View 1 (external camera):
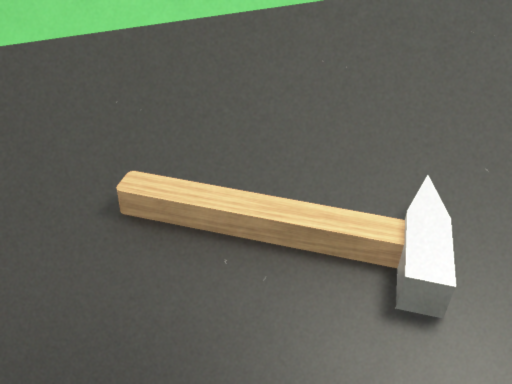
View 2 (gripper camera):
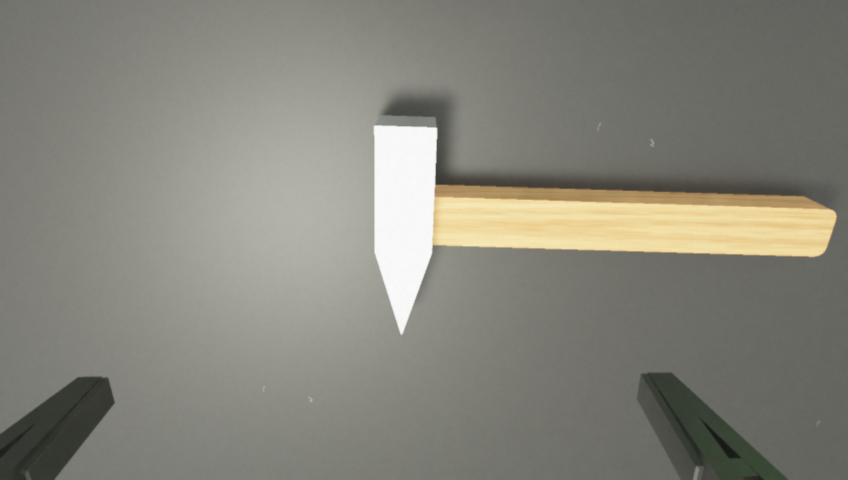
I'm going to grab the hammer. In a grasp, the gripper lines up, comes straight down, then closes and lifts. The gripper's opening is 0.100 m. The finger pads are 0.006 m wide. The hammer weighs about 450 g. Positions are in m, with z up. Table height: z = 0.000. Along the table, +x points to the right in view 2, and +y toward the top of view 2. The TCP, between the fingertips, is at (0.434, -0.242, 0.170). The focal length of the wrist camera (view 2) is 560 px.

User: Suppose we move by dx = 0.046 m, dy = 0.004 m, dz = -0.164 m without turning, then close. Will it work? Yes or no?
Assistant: No

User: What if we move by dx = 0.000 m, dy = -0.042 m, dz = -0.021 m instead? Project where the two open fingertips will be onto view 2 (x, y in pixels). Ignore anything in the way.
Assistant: (190, 473) and (584, 470)

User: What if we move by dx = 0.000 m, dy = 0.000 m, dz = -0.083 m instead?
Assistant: (242, 231) and (548, 228)

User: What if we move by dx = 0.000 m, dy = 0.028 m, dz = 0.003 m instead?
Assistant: (69, 262) and (667, 257)

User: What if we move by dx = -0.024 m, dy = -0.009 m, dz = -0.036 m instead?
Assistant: (100, 332) and (490, 329)

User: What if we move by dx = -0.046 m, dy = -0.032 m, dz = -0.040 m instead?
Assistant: (45, 395) and (405, 392)

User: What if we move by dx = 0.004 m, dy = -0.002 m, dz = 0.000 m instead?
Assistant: (136, 399) and (657, 395)

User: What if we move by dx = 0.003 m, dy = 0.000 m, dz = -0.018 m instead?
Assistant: (165, 339) and (621, 335)
